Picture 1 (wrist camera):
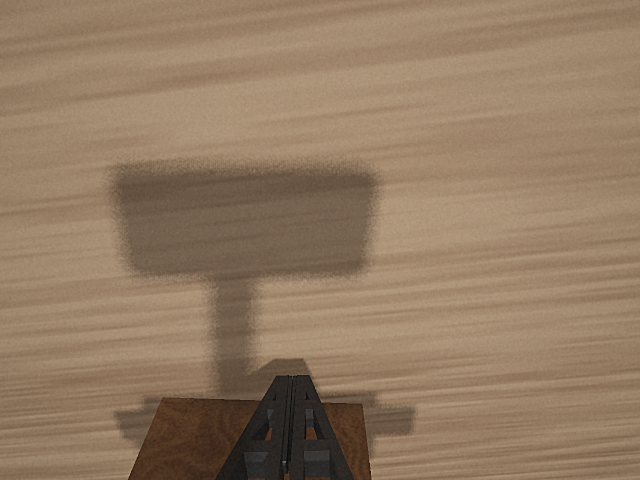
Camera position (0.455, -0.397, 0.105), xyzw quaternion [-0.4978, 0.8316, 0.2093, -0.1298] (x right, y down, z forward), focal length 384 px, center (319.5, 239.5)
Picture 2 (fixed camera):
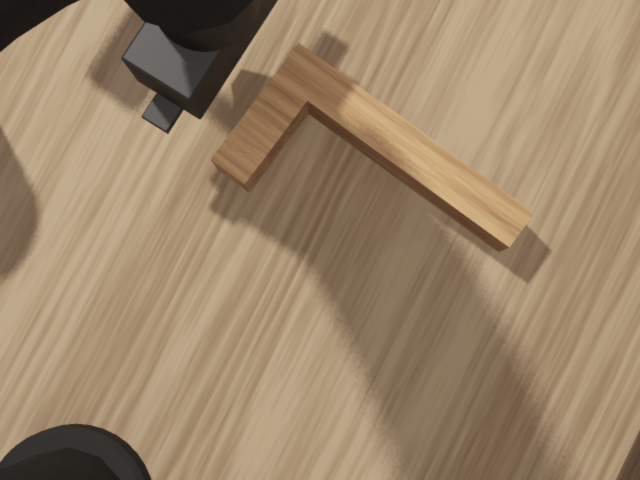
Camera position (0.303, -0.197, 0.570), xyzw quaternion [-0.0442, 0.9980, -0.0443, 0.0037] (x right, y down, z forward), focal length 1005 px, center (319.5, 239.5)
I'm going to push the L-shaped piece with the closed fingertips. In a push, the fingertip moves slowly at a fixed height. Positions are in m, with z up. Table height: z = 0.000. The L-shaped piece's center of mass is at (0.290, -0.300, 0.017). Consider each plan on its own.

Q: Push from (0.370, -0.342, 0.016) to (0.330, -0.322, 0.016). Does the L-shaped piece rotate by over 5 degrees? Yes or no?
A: No

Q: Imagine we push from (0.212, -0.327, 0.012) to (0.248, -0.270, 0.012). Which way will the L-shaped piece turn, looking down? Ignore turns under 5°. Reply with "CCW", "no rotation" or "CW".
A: CW

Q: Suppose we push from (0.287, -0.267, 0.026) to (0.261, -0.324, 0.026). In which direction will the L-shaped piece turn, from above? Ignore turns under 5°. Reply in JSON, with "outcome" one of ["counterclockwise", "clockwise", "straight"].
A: {"outcome": "counterclockwise"}

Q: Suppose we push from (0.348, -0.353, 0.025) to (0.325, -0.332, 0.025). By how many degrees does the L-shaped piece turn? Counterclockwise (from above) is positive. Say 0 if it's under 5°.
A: 0

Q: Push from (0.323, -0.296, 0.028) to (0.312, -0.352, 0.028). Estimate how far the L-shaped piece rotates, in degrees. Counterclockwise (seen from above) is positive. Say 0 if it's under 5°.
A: -22

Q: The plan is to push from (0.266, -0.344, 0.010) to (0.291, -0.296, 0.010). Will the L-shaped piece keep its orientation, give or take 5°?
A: Yes.

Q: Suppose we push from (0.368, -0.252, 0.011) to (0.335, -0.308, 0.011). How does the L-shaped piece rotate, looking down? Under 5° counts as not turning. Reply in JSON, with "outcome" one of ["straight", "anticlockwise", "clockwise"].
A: {"outcome": "clockwise"}

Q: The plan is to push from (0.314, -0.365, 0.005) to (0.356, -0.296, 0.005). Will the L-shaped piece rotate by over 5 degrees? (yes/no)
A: yes

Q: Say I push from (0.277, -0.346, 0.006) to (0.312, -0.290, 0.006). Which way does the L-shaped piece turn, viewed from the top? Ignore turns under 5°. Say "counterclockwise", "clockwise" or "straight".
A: counterclockwise

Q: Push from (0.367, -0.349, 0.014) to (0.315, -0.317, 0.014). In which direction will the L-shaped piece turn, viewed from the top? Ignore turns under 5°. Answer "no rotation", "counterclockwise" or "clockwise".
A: no rotation

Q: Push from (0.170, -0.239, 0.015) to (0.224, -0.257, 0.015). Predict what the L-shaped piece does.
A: It slides along with almost no turn.

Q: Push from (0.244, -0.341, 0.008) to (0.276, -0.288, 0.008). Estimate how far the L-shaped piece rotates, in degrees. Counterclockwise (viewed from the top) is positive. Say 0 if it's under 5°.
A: -21

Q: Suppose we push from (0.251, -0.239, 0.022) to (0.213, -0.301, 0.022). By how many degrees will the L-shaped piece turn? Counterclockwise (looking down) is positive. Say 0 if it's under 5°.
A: 26
